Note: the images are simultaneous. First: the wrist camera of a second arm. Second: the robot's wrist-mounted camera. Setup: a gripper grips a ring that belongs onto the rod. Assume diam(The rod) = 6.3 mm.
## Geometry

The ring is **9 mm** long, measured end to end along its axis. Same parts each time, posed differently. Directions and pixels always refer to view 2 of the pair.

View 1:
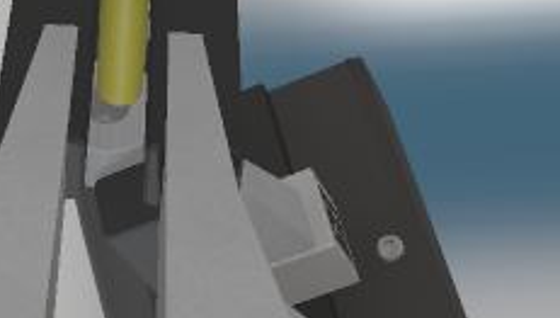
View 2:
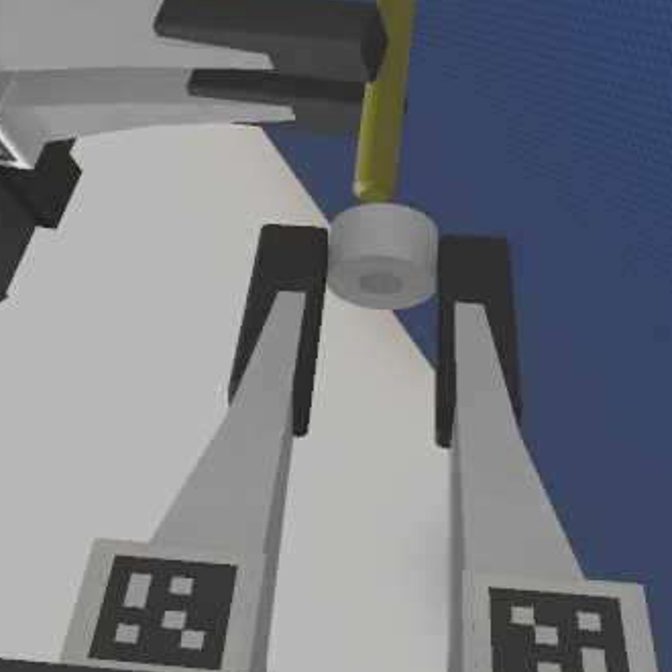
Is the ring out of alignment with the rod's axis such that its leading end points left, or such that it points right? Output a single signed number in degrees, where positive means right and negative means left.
-2
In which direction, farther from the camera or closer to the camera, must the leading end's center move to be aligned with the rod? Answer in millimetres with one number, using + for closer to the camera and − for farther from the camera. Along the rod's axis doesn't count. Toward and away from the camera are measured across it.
1.2
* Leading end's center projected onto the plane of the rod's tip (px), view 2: (387, 202)

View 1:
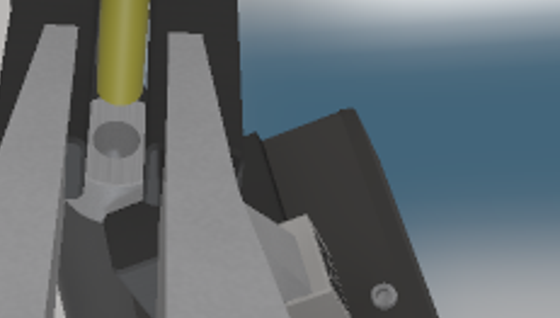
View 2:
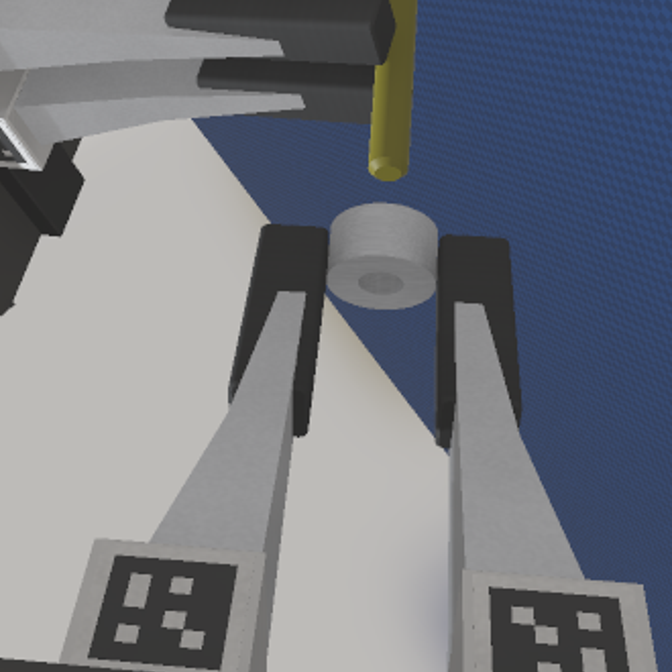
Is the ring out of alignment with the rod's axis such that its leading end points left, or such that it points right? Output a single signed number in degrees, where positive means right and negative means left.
0
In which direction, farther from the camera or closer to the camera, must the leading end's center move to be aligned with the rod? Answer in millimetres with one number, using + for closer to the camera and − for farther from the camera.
0.0
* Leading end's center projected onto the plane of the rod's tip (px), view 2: (387, 173)

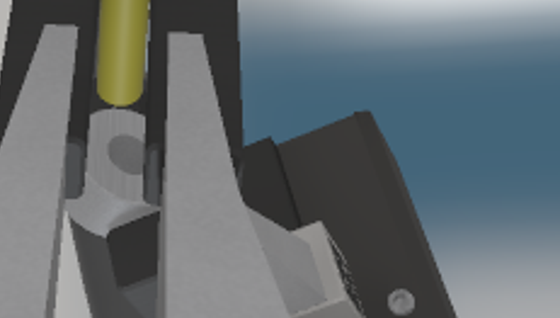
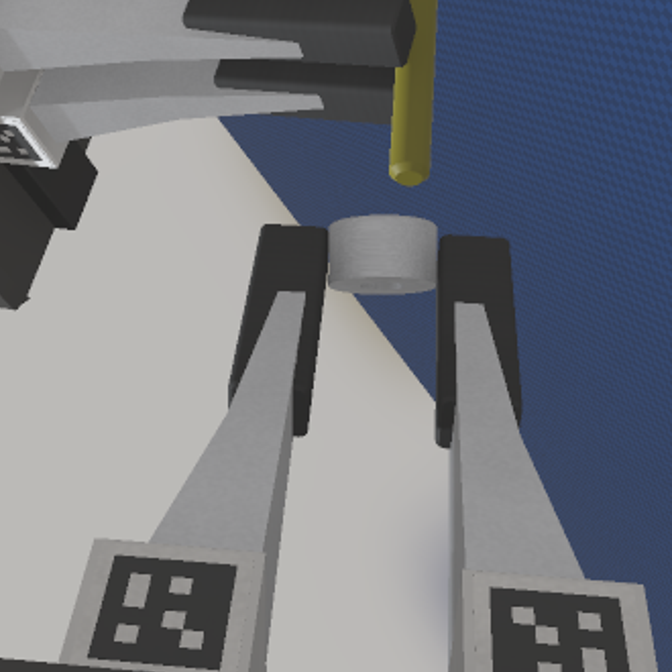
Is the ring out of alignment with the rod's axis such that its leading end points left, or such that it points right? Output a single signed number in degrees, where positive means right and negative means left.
-4
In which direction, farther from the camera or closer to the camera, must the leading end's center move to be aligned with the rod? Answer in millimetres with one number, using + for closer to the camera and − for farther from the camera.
-1.3
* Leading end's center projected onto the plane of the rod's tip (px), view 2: (385, 173)
